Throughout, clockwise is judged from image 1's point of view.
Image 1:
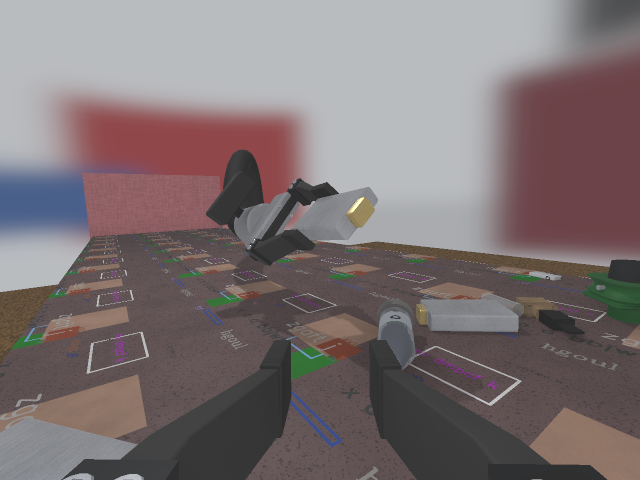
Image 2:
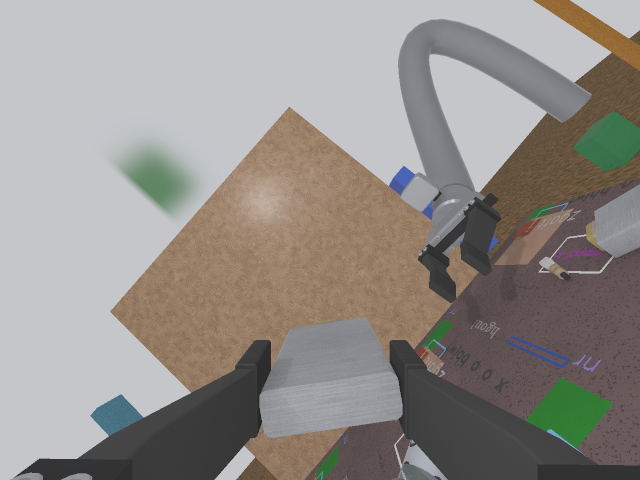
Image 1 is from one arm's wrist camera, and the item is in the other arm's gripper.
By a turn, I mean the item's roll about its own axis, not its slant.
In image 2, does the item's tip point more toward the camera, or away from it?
away
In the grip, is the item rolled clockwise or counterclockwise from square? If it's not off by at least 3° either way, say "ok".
clockwise
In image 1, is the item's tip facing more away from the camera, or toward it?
toward
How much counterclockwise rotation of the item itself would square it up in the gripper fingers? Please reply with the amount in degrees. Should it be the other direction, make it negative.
+8.8
